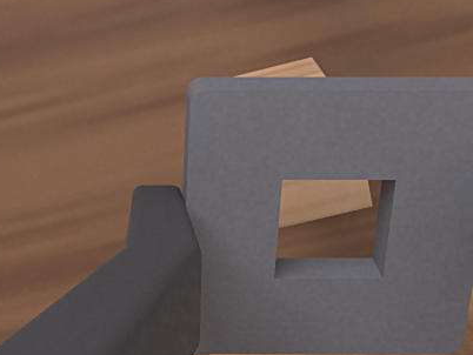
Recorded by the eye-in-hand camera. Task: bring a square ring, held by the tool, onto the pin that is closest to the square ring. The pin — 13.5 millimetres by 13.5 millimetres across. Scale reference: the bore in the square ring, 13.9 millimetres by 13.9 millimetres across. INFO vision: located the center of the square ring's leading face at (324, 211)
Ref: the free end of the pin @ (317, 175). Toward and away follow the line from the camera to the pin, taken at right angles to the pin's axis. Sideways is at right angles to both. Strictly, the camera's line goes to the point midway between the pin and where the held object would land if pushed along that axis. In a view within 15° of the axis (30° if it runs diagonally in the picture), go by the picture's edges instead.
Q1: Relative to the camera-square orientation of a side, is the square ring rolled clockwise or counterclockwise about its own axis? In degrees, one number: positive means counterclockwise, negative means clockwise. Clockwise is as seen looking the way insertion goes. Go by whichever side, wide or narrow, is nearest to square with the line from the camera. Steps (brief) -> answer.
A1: Across its leading end, its midline runs from (181, 211) to (467, 211)
Square to the camera, that would run from (195, 270) to (460, 149)
So it's rolled about 28° clockwise
Answer: -28
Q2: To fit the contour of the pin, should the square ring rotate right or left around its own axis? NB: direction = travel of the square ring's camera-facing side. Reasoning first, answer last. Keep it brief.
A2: Across its leading end, its midline runs from (181, 211) to (467, 211)
Matched to the pin, that would run from (184, 244) to (468, 177)
So it's rolled about 15° right
Answer: left
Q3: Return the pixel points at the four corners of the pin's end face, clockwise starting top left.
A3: (260, 144), (357, 120), (372, 206), (278, 228)
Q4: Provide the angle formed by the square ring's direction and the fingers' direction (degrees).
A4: 11°
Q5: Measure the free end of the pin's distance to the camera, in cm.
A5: 13.8 cm
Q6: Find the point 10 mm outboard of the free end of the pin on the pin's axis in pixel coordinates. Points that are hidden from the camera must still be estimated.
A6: (334, 207)
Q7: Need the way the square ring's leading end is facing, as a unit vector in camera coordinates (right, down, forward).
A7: [0.00, -0.37, 0.93]
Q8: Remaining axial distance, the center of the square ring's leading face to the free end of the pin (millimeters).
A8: 10.4 mm
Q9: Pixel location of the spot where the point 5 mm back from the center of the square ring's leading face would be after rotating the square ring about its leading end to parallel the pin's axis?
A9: (333, 229)
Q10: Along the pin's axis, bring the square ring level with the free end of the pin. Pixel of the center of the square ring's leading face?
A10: (307, 177)
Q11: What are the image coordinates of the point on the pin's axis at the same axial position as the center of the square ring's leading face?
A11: (334, 209)
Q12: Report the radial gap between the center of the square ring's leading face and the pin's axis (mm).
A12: 1.4 mm
